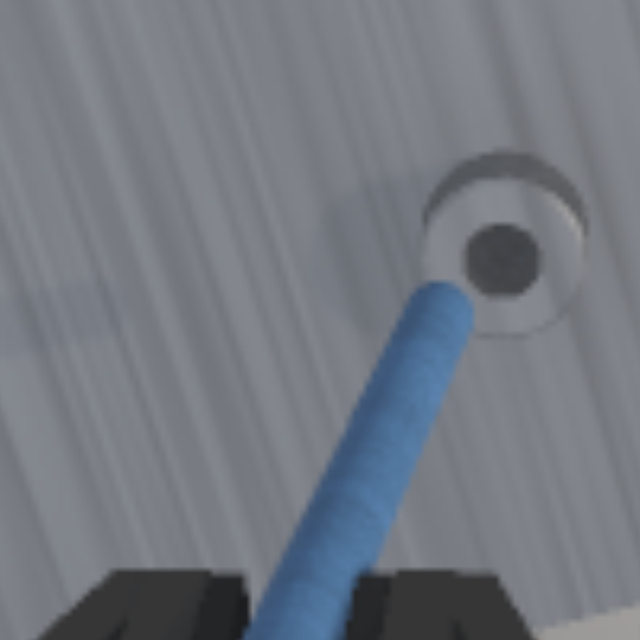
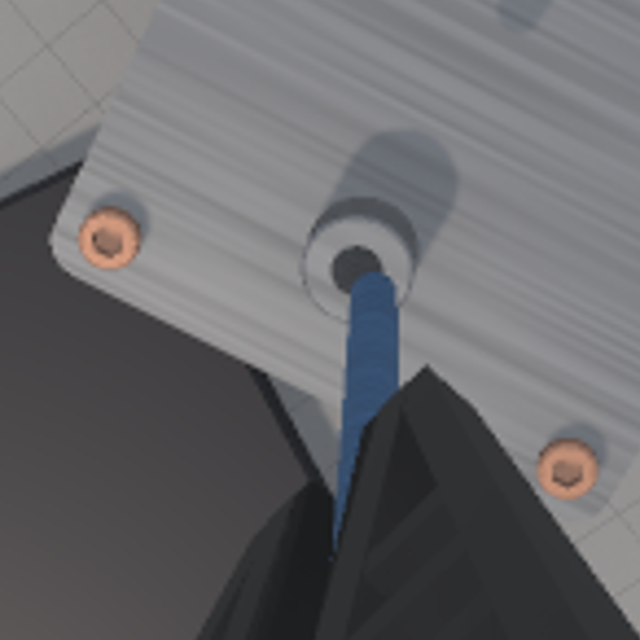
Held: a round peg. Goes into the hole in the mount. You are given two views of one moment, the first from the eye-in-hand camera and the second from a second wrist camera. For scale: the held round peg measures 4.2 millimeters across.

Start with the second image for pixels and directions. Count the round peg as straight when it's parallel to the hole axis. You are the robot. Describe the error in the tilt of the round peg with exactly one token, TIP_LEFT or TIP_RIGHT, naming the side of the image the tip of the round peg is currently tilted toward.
TIP_LEFT
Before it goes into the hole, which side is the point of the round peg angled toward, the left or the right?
It's angled toward the left.
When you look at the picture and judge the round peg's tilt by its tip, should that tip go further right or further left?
The tip should go further right.
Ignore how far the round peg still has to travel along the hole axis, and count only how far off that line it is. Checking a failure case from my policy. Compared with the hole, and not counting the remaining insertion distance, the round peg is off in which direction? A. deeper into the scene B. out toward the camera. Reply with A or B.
B
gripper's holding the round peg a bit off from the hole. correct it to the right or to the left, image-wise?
to the left
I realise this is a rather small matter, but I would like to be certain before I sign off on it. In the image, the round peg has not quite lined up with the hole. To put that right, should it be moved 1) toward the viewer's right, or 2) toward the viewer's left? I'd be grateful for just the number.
2
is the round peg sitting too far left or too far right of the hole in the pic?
too far right
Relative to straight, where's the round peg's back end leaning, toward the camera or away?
It's leaning toward the camera.
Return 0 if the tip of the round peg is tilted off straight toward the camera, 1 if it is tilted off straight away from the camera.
1
